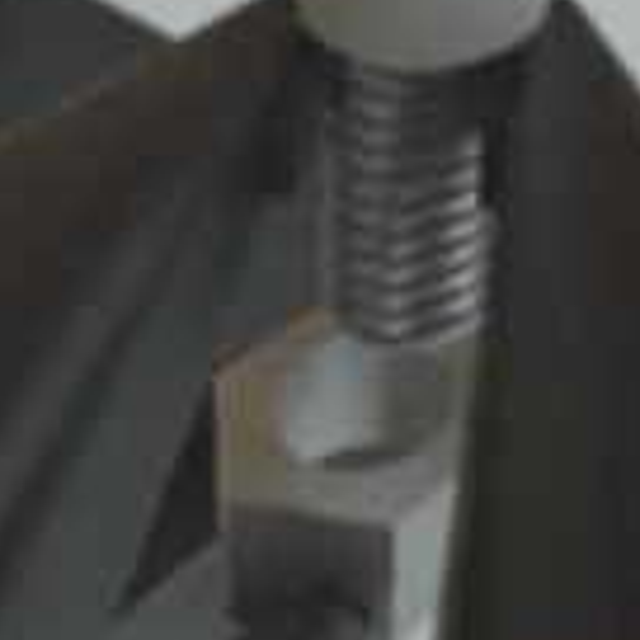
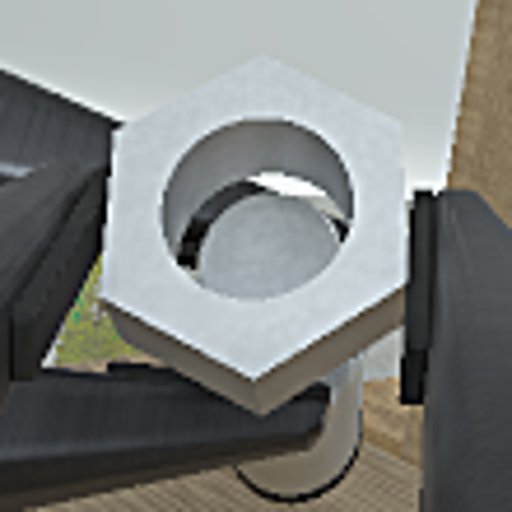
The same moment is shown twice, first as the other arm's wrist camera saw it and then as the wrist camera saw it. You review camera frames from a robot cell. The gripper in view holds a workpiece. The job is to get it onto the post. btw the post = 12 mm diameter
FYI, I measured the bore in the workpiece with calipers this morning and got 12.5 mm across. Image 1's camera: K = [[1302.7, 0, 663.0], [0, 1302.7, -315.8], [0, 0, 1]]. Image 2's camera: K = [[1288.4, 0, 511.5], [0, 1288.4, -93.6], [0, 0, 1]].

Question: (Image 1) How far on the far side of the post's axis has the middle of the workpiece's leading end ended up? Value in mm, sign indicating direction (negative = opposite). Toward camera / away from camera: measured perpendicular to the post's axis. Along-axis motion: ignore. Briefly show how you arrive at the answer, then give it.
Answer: Image 1: leading end at (365, 398), post at (410, 291)
Image 2: leading end at (265, 256), post at (270, 260)
Let g be the gap along the axis, d the offset away from image 1's camera, and s the offset to the right in image 1
s ≈ -2.7 mm
In image 1 it looks 6.7 mm out along the axis: 0.77 g - 0.64 d - 0.01 s = 6.7
In image 2 it looks -0.3 mm across the axis (right is positive): 0.89 d + 0.45 s = -0.3
Solving: g = 9.5 mm, d = 1.0 mm
=> 1.0
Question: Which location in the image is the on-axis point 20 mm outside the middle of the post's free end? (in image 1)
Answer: (398, 526)
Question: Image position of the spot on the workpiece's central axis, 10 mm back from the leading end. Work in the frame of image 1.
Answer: (361, 512)
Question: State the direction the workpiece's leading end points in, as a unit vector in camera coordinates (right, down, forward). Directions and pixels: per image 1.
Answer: [0.09, -0.96, -0.25]
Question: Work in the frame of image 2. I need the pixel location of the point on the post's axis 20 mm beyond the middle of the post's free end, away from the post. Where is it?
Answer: (255, 162)
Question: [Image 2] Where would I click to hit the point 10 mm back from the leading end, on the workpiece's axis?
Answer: (258, 206)
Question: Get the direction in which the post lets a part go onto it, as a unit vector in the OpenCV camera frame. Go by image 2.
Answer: [-0.11, 0.55, 0.83]
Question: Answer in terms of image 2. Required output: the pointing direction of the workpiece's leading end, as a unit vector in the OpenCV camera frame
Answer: [-0.11, 0.56, 0.82]
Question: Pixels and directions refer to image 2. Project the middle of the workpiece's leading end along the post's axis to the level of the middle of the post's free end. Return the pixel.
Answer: (271, 296)
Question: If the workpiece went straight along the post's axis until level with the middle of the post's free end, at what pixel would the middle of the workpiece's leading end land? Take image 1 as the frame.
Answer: (370, 282)
